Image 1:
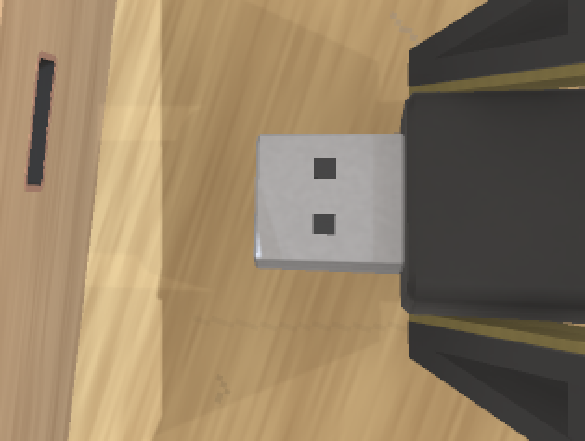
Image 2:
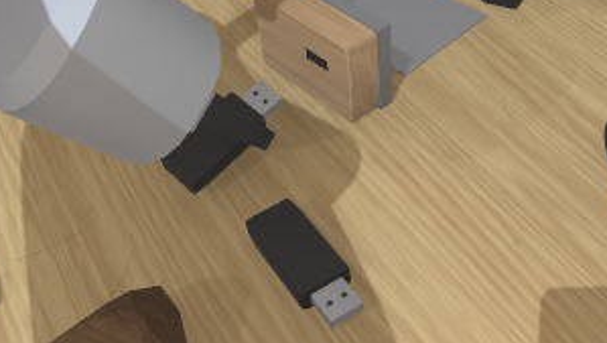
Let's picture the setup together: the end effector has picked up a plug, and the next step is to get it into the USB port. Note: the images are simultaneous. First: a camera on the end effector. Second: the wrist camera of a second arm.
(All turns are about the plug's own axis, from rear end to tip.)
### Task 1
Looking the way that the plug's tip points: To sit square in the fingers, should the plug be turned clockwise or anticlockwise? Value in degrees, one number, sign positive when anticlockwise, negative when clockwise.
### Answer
16
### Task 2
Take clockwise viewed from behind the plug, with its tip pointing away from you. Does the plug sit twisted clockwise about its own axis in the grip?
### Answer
yes
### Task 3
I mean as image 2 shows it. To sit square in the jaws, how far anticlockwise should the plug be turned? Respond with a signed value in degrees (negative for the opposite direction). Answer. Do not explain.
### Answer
16
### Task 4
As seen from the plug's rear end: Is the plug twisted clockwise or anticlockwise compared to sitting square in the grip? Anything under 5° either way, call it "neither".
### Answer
clockwise
